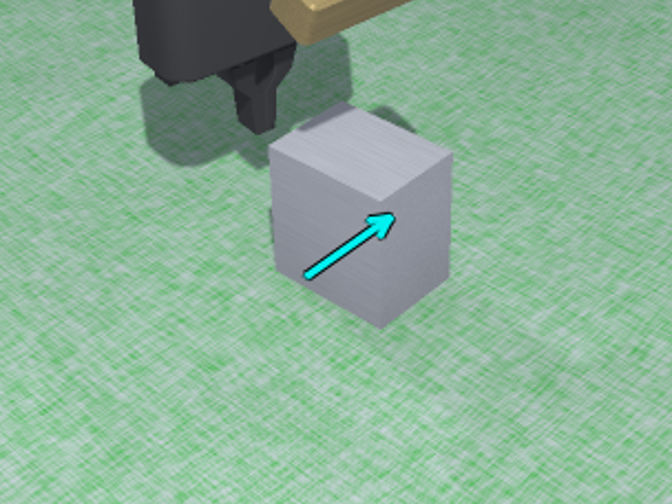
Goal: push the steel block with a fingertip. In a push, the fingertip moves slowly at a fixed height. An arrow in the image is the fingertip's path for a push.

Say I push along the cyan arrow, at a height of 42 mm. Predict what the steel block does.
It slides, and turns counterclockwise by about 40° (seen from above).

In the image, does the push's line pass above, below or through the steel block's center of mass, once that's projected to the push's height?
Below it

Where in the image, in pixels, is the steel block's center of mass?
[361, 213]

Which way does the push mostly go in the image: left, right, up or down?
right

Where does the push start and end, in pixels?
From [307, 275] to [389, 217]
